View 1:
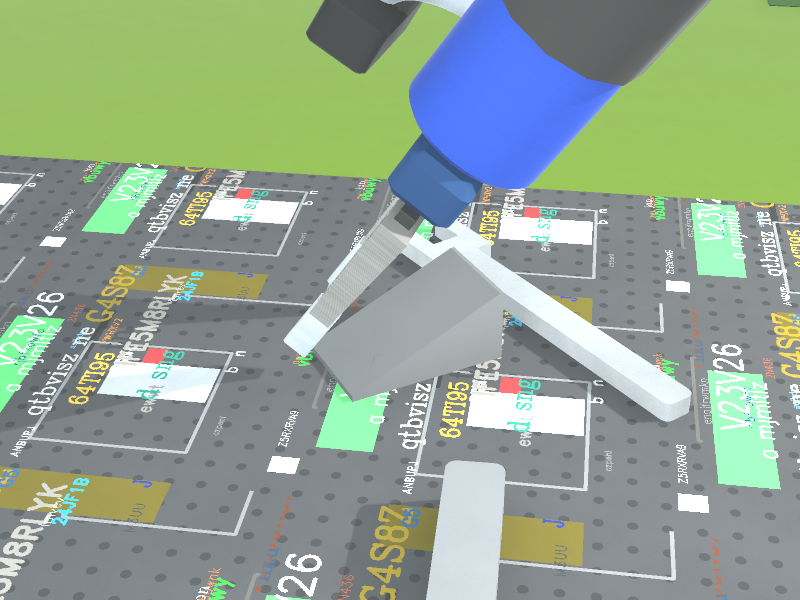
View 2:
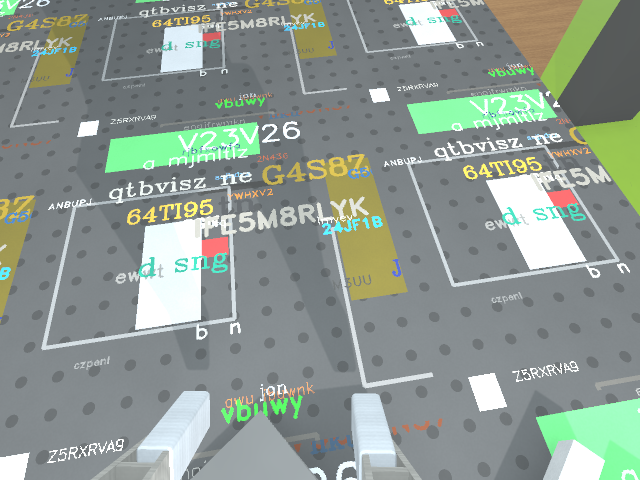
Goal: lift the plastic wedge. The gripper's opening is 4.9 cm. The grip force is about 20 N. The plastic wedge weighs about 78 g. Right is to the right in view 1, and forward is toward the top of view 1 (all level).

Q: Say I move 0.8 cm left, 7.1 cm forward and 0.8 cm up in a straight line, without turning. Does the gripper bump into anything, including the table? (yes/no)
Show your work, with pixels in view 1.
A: Path of the gripper's tip: [319, 313] to [310, 232]
Height above the table: 1.6 cm to 2.4 cm
Nothing is in the way.
Answer: no
